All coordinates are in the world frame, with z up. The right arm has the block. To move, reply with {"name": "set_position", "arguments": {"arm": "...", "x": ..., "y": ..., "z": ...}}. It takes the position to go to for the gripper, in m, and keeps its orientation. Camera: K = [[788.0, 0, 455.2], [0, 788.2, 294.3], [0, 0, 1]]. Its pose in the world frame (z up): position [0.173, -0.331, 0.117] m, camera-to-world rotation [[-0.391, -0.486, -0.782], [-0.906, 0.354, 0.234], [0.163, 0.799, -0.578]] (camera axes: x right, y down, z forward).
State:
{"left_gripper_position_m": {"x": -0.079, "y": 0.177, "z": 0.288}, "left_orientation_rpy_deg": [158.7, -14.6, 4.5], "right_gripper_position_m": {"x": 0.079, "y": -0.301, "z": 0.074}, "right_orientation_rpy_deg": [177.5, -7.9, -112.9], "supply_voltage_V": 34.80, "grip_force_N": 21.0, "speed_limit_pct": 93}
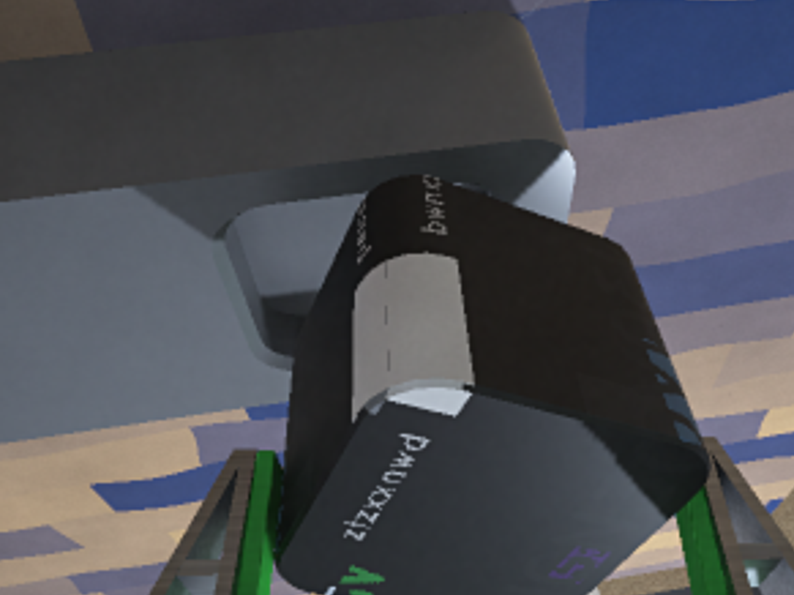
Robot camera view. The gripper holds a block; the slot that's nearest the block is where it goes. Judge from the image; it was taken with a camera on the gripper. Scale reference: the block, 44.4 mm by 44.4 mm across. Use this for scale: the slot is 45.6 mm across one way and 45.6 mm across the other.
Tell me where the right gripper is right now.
{"x": 0.079, "y": -0.301, "z": 0.074}
